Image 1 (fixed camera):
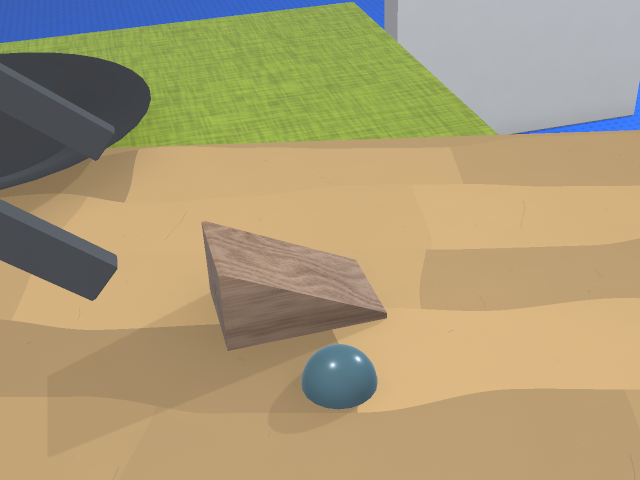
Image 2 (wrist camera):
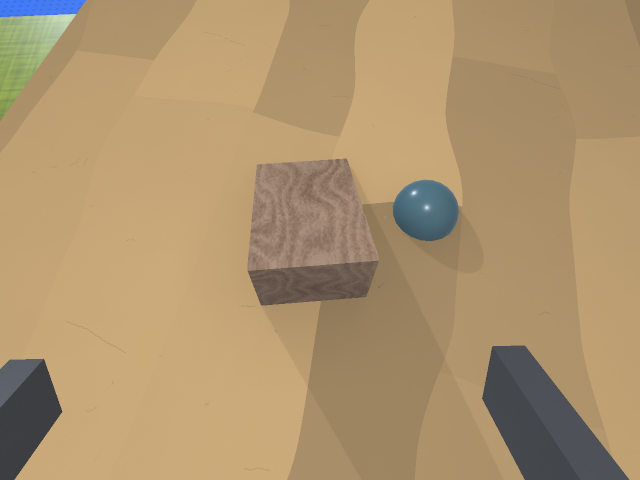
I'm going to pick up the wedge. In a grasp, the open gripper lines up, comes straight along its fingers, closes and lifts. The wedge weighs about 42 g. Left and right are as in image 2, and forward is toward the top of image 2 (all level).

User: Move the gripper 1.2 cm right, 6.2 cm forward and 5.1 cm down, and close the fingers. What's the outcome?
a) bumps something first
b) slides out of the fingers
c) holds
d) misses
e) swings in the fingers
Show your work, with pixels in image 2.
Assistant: Open fingertips: [193, 247] and [442, 242]
Their height above the table: 1.0 cm
Way in: clear.
The fingers overlap it by 3.6 cm from their tips.
Width at the pads: 4.6 cm
Once gripped, the pads press on it head-on.
Weight: about 42 g
Center of mass: [309, 233]
The pads can hold that.
Answer: c
